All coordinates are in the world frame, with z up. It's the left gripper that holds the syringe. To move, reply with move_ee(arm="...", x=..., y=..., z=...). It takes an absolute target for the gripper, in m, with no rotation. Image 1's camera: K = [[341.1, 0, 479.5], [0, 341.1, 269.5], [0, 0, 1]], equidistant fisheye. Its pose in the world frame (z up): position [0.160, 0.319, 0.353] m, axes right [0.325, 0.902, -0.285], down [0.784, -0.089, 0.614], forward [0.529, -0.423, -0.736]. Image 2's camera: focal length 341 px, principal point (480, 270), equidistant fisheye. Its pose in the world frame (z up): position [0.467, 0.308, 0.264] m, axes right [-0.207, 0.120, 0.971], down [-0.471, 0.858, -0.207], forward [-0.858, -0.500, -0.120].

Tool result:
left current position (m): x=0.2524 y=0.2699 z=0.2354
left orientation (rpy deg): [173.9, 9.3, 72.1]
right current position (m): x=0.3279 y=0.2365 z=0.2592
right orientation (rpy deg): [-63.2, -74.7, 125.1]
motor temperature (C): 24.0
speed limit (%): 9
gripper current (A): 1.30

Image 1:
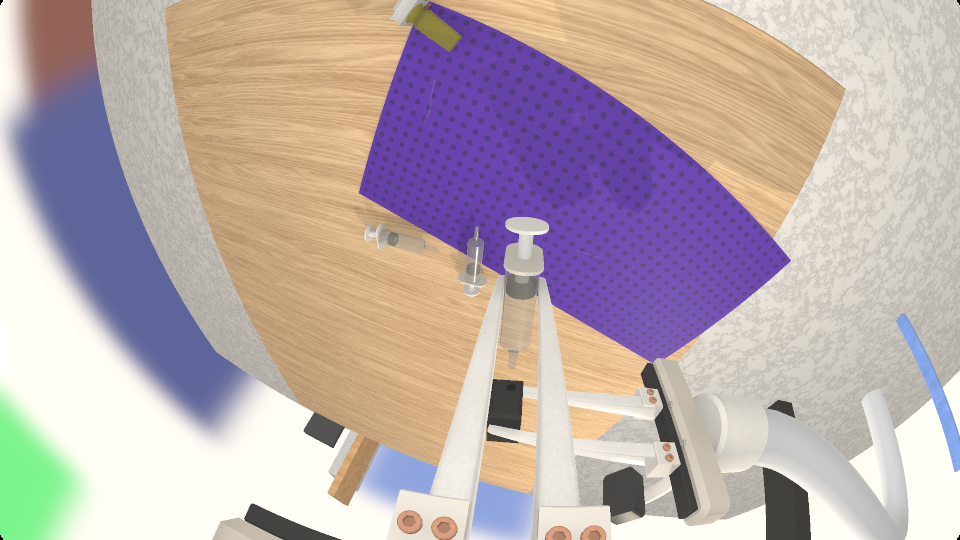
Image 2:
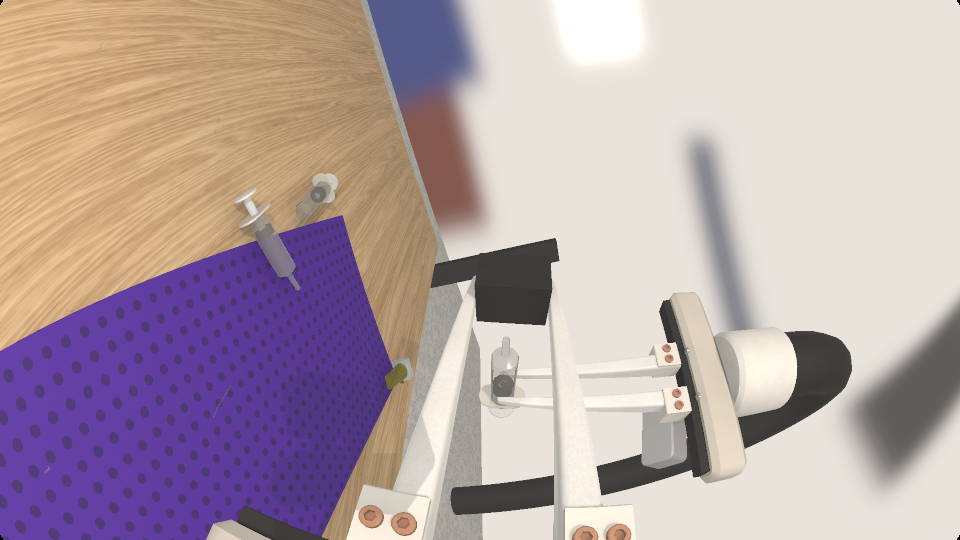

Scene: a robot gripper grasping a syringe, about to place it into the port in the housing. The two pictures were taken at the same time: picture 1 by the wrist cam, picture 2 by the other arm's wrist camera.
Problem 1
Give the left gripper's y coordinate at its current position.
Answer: 0.2699
